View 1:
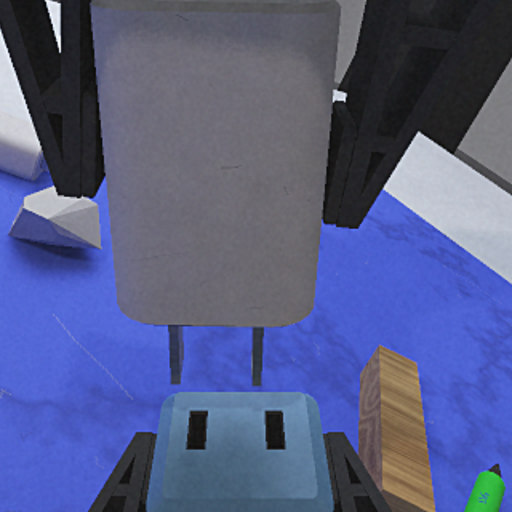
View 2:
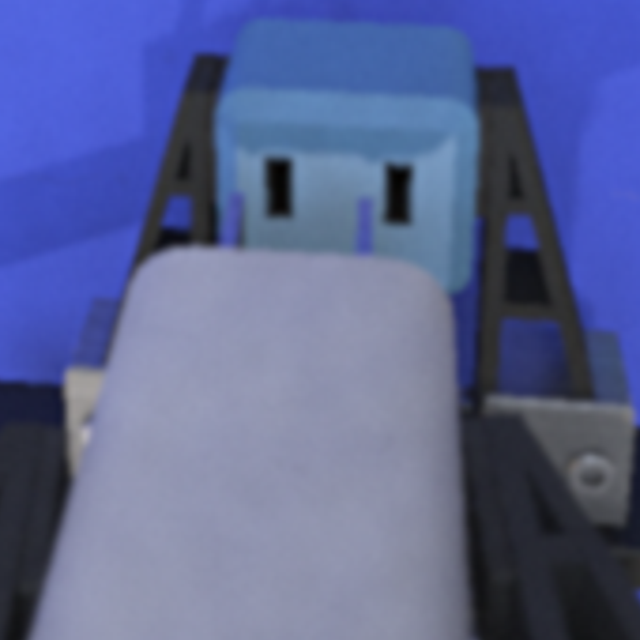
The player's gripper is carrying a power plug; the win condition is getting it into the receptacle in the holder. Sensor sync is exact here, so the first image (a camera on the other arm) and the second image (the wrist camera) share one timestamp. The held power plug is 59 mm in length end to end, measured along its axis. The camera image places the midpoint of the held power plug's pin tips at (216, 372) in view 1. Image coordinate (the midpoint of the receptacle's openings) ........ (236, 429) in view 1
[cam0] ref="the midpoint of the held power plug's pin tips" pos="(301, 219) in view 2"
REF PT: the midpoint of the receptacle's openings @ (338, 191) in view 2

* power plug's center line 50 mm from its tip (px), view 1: (217, 65)
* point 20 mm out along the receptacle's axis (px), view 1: (235, 332)
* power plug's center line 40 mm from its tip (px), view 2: (264, 561)
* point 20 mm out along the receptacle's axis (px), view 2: (325, 320)
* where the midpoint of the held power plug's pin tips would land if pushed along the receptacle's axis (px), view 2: (309, 165)
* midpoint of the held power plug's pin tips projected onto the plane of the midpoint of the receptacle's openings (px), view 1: (217, 414)

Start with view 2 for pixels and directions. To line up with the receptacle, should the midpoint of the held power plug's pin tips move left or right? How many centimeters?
right, 0.3 cm

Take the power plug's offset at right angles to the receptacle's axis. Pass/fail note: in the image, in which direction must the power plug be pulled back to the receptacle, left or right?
Right

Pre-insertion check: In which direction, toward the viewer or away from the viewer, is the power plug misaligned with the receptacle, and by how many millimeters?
Toward the viewer, 3 mm

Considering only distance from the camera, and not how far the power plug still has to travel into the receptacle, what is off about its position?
It is too close to the camera
